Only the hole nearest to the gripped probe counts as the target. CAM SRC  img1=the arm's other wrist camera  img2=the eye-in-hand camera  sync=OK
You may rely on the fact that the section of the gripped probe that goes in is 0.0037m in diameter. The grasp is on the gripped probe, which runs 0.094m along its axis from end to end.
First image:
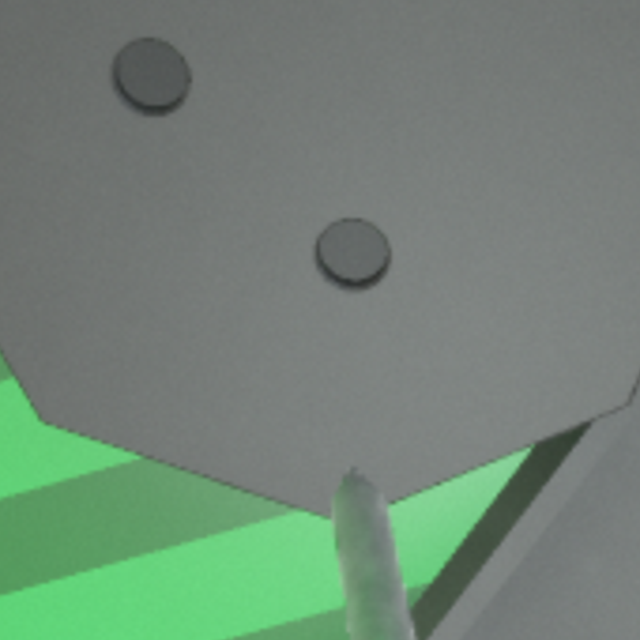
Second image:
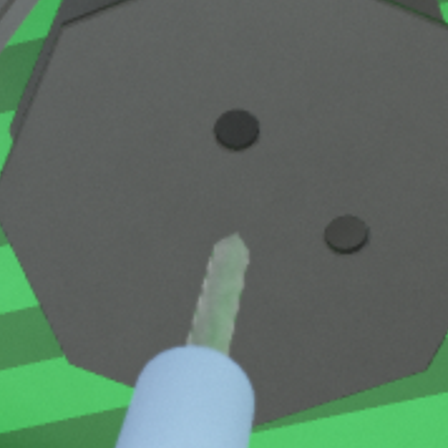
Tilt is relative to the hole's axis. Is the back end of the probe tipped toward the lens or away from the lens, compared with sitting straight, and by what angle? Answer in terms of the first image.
Away from the lens, 3°
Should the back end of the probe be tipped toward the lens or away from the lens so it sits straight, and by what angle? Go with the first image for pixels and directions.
Toward the lens, 3°
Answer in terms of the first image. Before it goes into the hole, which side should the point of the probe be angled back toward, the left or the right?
It should be angled back toward the right.
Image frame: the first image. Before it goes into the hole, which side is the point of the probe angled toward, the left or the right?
It's angled toward the left.
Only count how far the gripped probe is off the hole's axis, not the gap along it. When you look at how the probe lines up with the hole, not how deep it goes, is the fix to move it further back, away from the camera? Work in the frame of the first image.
No
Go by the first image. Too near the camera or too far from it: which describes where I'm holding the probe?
Too far from it.
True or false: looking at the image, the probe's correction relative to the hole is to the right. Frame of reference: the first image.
False
